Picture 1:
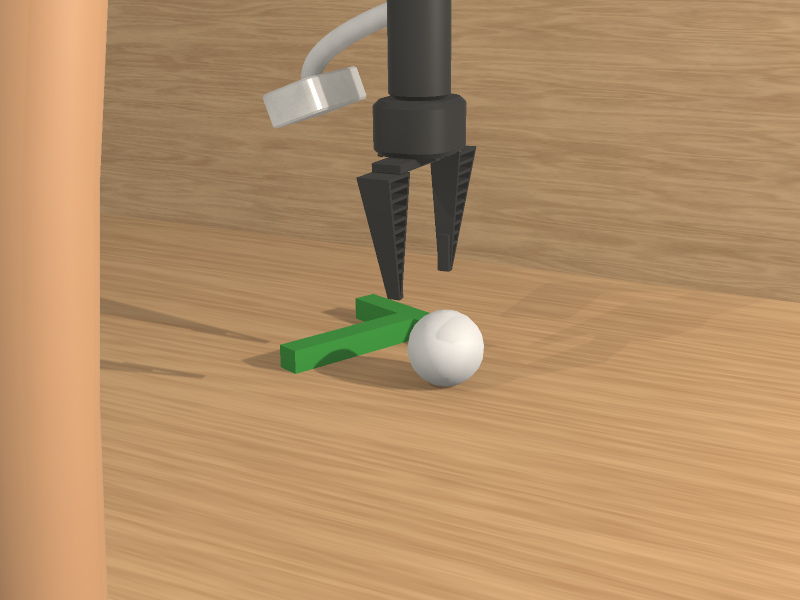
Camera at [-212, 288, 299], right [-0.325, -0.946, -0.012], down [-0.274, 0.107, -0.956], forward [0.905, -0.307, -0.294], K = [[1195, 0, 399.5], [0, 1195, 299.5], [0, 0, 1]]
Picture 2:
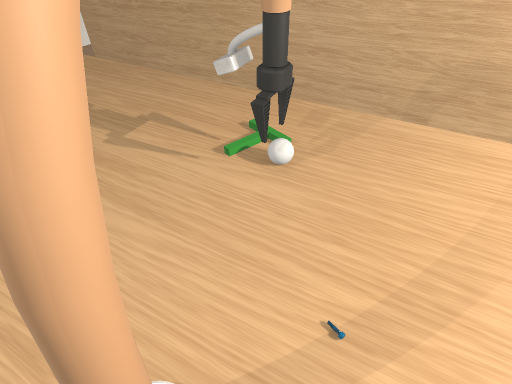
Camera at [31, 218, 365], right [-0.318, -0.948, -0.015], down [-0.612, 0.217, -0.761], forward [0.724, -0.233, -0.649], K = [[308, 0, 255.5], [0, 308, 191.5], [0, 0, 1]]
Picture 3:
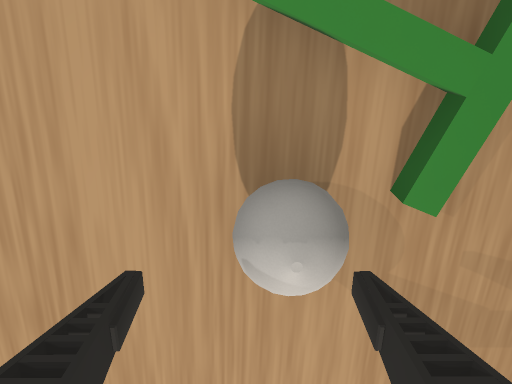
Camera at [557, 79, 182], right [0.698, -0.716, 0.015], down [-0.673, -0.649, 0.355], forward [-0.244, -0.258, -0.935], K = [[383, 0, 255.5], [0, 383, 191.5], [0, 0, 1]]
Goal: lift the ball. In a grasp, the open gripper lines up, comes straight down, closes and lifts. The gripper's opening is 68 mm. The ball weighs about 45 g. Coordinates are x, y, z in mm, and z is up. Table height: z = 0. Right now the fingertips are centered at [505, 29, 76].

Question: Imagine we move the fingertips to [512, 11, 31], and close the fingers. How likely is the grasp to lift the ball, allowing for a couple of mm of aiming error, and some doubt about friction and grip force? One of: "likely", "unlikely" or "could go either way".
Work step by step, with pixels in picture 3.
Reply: Open fingertips: [213, 237] and [366, 238]
Their height above the table: 31 mm
Way in: clear.
The fingers overlap it by 22 mm from their tips.
Width at the pads: 50 mm
Once gripped, the pads press on it about 10° from head-on.
Weight: about 45 g
Center of mass: [290, 236], 2 mm horizontally from the middle of where it's gripped
The pads can hold that.
Answer: likely

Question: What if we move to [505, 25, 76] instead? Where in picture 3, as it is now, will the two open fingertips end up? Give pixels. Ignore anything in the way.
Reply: [154, 289] and [360, 289]

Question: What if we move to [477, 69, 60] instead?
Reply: [18, 239] and [209, 240]

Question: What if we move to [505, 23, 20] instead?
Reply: [184, 220] and [330, 220]

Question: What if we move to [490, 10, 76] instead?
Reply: [160, 341] and [354, 341]
